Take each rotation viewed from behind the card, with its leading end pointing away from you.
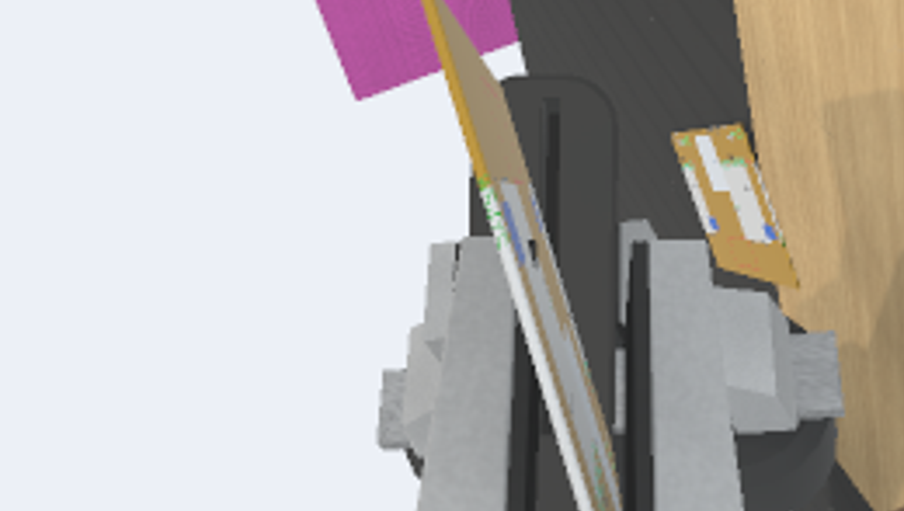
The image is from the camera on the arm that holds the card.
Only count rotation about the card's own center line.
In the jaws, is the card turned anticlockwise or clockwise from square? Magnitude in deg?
18° anticlockwise
